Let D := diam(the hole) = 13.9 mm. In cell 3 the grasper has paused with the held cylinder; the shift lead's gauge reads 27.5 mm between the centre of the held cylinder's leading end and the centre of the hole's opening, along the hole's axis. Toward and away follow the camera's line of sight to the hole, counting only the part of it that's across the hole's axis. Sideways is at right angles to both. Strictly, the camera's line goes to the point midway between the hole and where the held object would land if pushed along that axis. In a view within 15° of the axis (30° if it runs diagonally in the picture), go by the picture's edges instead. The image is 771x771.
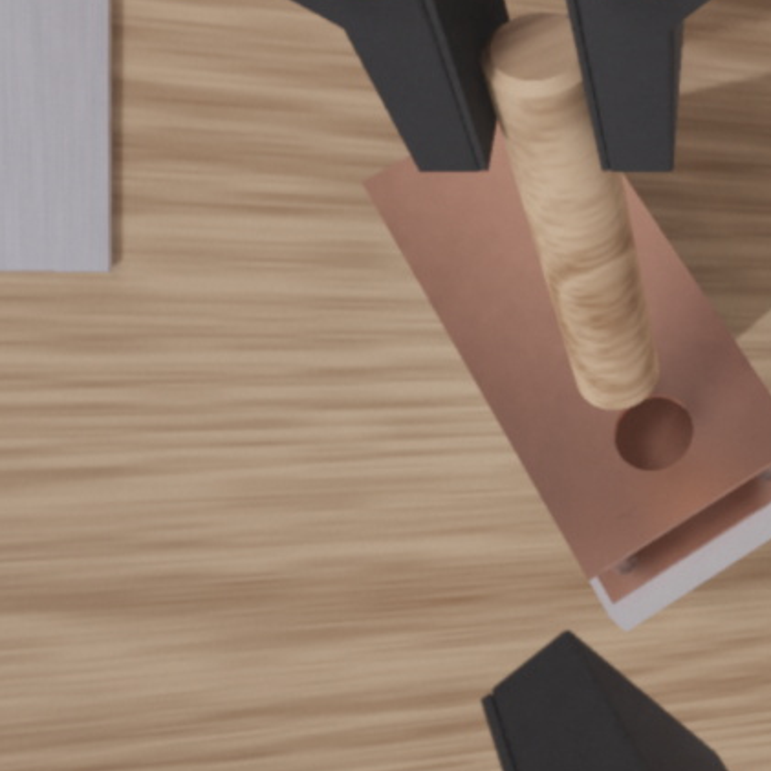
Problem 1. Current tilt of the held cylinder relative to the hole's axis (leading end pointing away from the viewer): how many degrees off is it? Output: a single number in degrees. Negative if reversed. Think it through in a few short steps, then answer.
If it were straight, the held cylinder would be seen about 23° from end-on
It's seen about 31° from end-on
Its back end leans 31 - 23 = 8° away from the viewer, so its leading end points toward the viewer
Answer: -8

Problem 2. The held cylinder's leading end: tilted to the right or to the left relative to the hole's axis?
left

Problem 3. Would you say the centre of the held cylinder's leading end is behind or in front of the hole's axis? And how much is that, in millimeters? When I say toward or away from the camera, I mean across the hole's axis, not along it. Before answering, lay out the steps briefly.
Leading end at (618,377), hole at (653,432)
Gap along the axis ≈ 27.5 mm
Pushed straight in, it lands at (647,431)
Its miss has a component of 3.2 px away from the viewer
Scale that way ≈ 5.42 px/mm
Offset = 3.2 / 5.42 = 0.6 mm
Answer: 0.6 mm behind
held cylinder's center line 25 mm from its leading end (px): (596,287)
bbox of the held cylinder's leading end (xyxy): [585, 348, 651, 406]
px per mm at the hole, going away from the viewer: 5.4
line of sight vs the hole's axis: 20°
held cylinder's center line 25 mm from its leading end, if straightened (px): (584,315)
